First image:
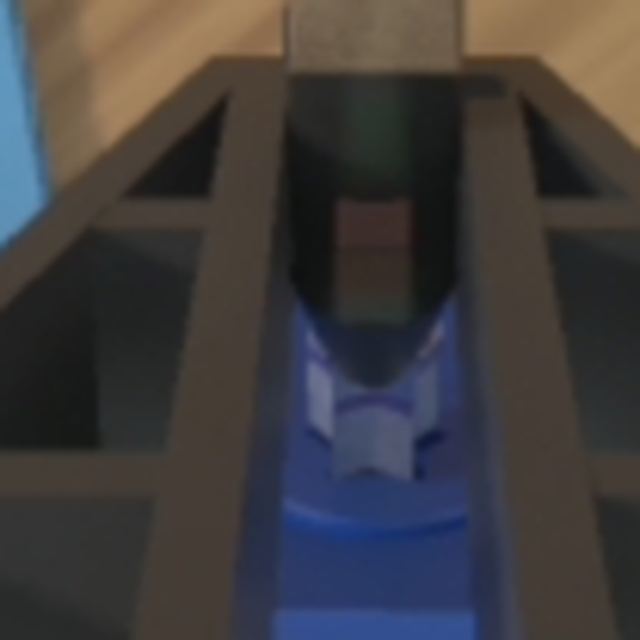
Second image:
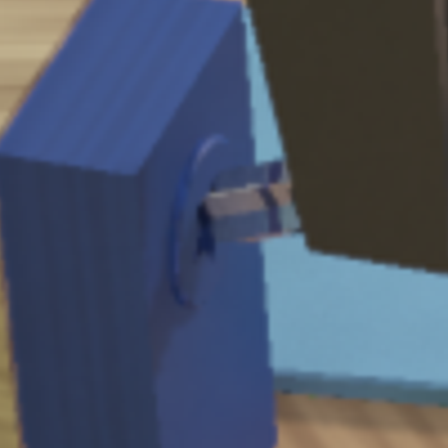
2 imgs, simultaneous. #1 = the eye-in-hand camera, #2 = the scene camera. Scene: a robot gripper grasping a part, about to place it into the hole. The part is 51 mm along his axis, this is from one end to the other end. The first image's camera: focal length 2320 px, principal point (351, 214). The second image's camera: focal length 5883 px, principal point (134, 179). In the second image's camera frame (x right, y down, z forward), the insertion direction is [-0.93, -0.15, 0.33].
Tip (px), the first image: (372, 439)
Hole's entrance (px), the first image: (377, 445)
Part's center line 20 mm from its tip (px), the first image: (373, 247)
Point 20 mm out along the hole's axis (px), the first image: (386, 191)
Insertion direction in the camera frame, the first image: [-0.02, 0.90, 0.44]
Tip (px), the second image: (221, 211)
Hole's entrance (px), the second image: (209, 222)
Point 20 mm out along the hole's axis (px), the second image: (376, 249)
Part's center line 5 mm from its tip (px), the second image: (259, 204)
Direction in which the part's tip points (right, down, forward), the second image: [-0.85, 0.16, 0.50]
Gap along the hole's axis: 1 mm
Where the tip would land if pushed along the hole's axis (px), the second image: (209, 209)
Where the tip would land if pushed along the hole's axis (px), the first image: (372, 457)

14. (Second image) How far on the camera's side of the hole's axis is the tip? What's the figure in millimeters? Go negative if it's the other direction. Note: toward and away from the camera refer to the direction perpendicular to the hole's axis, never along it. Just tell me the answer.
1

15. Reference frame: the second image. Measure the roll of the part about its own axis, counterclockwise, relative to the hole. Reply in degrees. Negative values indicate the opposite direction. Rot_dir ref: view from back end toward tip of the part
0

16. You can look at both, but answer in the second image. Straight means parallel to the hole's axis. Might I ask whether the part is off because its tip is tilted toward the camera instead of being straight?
No

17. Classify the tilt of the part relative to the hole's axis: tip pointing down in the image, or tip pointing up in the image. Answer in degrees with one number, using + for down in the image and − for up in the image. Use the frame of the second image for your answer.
17

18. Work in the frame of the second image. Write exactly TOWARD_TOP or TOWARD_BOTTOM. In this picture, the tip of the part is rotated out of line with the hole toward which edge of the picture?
TOWARD_BOTTOM
